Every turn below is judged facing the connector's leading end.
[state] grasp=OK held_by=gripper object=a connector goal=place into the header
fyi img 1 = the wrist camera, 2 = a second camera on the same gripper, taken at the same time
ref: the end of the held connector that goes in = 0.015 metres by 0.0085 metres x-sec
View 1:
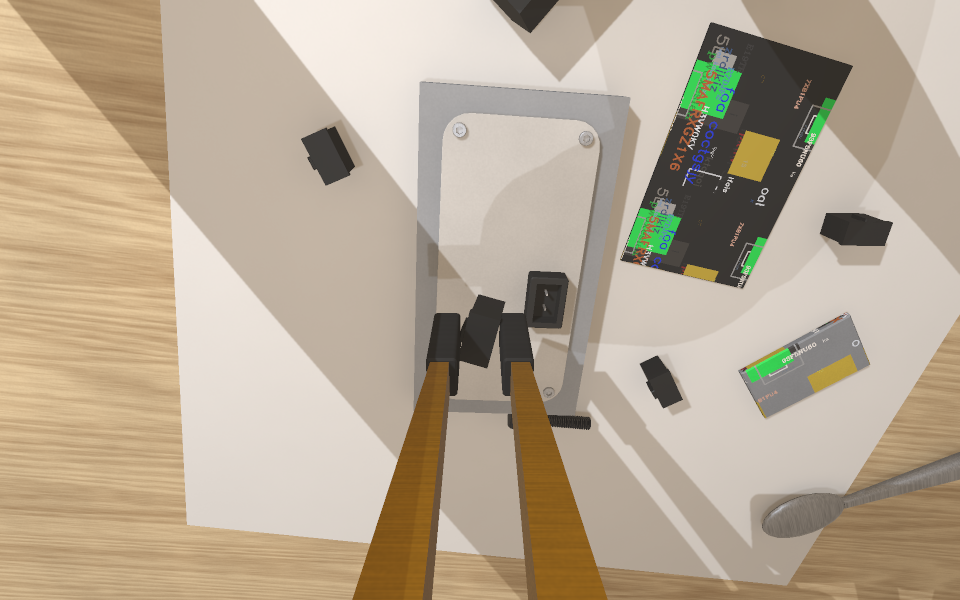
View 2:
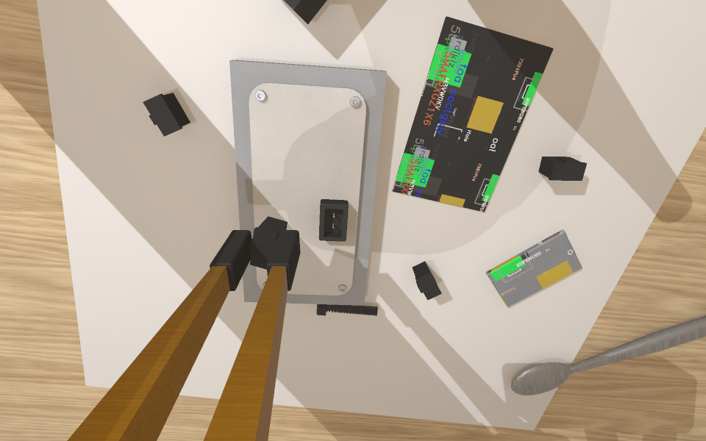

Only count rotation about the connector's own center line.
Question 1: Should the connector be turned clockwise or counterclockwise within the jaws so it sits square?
Clockwise

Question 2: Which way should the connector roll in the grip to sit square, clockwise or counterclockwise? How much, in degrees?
12.7 degrees clockwise
